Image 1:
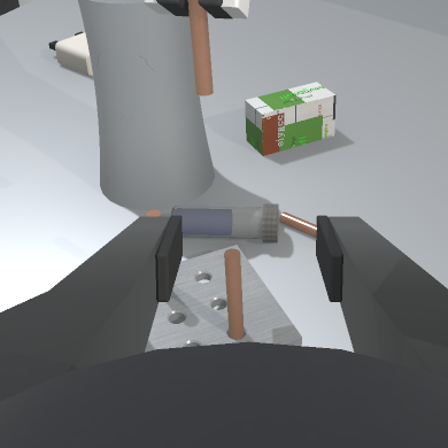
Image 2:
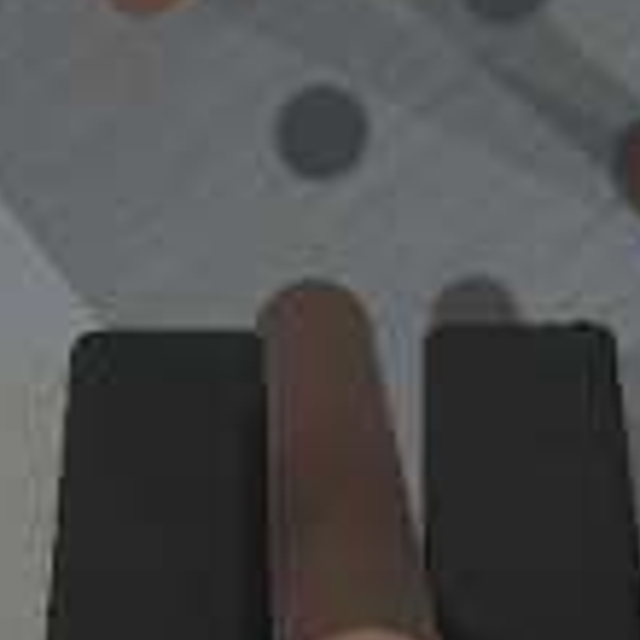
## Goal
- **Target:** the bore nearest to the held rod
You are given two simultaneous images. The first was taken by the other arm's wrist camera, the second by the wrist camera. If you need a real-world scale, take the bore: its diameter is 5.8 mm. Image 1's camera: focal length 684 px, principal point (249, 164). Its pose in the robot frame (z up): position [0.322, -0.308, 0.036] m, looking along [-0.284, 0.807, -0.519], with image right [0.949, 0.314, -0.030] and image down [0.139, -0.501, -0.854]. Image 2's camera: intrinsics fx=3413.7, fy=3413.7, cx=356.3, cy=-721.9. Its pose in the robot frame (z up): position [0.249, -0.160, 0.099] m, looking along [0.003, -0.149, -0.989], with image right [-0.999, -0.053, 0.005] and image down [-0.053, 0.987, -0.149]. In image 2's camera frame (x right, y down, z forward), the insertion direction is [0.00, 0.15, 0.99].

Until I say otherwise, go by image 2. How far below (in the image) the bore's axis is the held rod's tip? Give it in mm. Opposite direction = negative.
1
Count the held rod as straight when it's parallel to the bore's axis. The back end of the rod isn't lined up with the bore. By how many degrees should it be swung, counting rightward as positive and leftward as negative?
-2°
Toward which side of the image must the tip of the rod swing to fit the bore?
Right
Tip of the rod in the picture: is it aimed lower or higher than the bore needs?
higher
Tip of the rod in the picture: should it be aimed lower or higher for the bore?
lower
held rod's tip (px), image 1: (204, 92)
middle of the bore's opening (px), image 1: (219, 303)
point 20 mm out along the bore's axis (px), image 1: (216, 259)
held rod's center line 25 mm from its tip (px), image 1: (197, 8)
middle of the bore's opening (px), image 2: (323, 133)
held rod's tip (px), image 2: (313, 340)
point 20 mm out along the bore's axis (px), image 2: (321, 166)
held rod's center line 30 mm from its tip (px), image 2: (344, 558)
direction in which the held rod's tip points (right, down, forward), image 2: [-0.05, 0.07, 1.00]
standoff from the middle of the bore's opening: 83 mm
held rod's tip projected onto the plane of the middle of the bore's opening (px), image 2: (323, 142)
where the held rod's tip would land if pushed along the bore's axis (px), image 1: (219, 302)
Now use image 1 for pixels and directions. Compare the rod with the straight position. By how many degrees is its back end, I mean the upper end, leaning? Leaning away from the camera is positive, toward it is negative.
+5°
